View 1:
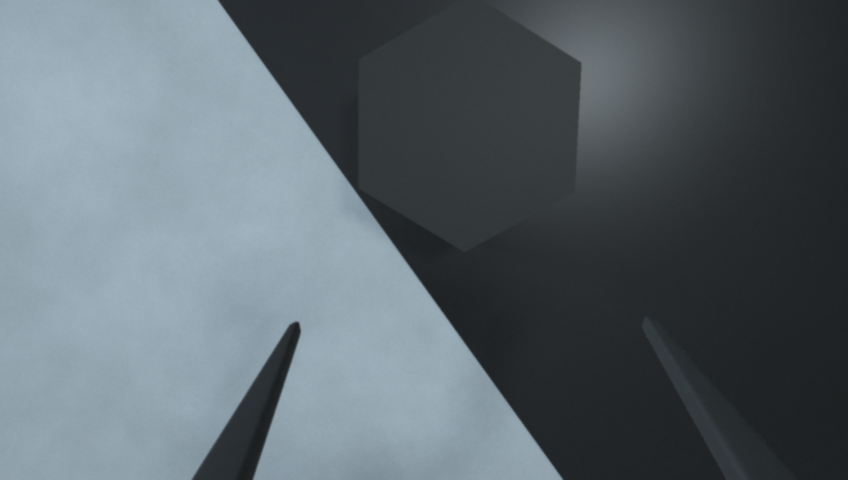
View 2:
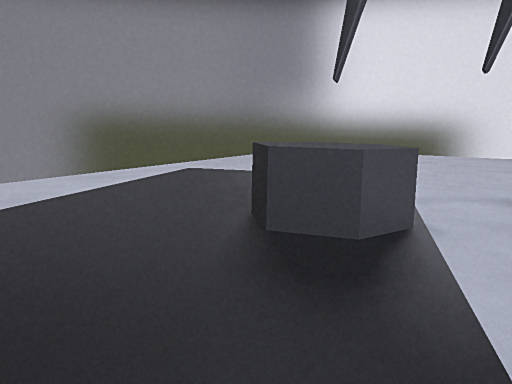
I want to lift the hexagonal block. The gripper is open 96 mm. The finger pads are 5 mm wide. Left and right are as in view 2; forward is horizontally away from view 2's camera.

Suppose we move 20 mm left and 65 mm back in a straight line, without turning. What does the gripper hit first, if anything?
Nothing
